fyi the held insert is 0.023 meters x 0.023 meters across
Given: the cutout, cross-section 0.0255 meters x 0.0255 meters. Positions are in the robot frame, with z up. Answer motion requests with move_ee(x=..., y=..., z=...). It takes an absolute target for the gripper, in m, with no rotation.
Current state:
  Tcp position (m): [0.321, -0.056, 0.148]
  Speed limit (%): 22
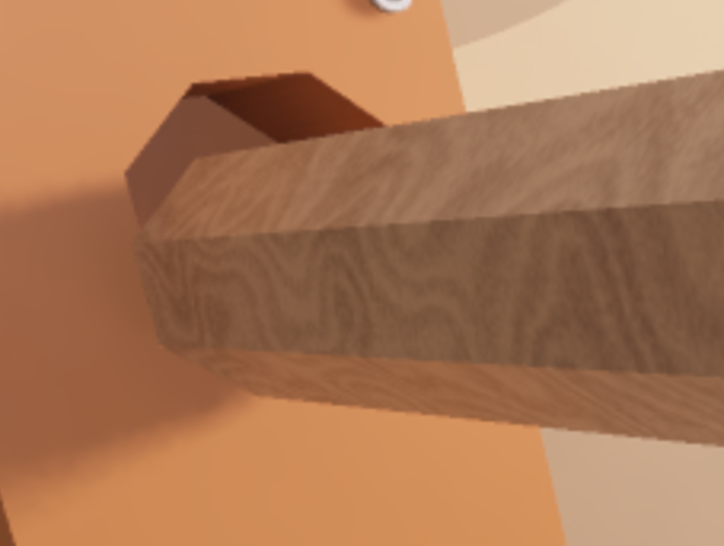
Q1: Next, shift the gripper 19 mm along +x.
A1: move_ee(x=0.340, y=-0.056, z=0.148)
